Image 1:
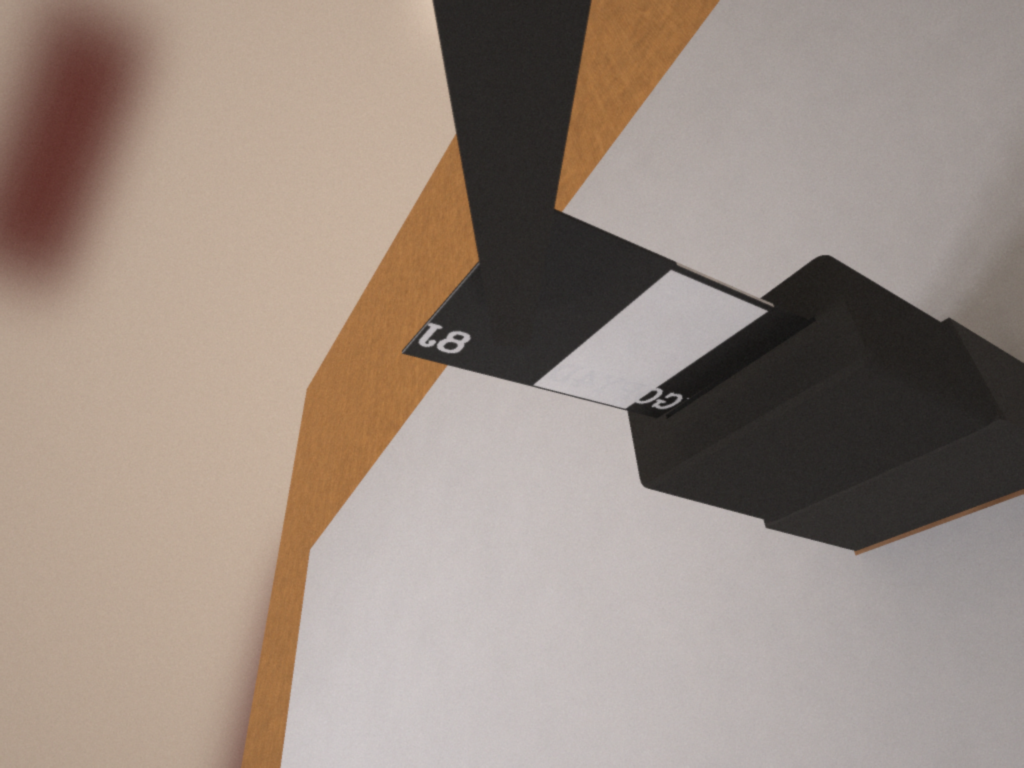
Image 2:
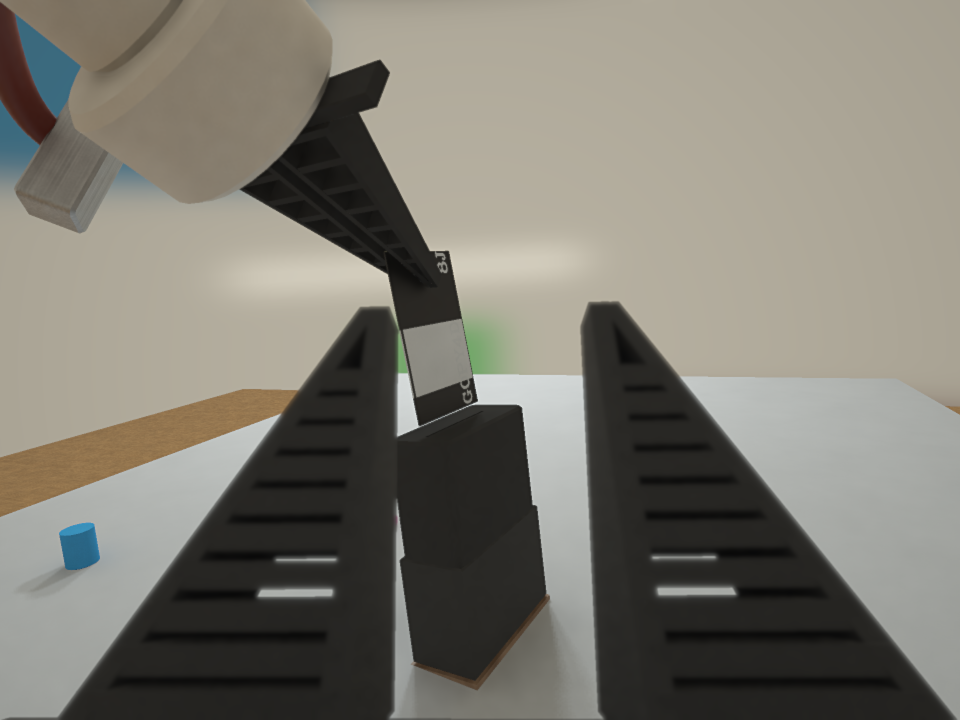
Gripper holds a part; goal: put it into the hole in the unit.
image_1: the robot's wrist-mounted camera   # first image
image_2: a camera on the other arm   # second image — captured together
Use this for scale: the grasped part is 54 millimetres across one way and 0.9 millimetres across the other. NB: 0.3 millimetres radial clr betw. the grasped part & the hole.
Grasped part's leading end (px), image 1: (725, 373)
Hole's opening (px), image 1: (733, 372)
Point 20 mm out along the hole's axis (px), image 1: (683, 351)
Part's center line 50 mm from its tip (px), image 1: (588, 328)
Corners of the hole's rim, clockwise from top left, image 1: (667, 413), (811, 317), (813, 322), (668, 418)
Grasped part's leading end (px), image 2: (450, 413)
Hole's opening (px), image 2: (457, 422)
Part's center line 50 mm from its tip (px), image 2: (432, 319)
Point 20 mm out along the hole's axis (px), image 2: (452, 385)
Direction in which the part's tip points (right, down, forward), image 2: [0.19, 0.98, 0.08]
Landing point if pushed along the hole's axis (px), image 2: (451, 423)
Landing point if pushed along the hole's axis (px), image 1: (738, 379)

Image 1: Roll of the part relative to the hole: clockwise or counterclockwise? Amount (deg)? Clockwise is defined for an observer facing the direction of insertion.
Clockwise, 1°

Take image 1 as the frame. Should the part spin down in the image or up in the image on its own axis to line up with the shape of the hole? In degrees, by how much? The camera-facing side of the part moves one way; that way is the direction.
Up, 1°

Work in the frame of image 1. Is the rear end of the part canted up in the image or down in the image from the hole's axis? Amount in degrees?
Down, 3°

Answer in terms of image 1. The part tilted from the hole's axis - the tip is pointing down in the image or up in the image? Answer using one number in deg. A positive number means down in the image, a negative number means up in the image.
-3

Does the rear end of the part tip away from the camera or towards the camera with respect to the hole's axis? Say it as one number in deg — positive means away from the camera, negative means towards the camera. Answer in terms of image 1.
-4

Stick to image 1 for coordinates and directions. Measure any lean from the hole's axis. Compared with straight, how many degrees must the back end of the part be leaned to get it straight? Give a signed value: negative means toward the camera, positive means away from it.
+4°

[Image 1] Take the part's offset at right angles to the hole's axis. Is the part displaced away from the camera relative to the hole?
No

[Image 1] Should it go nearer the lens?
No

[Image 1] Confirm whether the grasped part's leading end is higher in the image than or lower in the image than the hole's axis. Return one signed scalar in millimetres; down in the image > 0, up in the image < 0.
1

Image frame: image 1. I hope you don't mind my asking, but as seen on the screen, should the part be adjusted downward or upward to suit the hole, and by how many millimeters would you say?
Upward, 1 mm
